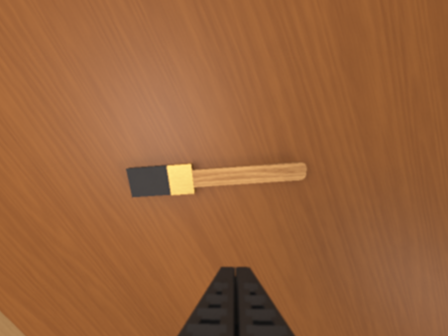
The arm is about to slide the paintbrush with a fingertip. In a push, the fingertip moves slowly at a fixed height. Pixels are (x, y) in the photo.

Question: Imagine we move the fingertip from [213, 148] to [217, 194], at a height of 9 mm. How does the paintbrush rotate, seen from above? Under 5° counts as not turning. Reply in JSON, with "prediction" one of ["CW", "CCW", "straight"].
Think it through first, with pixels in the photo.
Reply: In the photo, it goes mostly down.
The center of mass is at [204, 177].
The push's line passes right of the center of mass.
Pushing down, right of the center of mass, turns it clockwise.
Answer: {"prediction": "CW"}
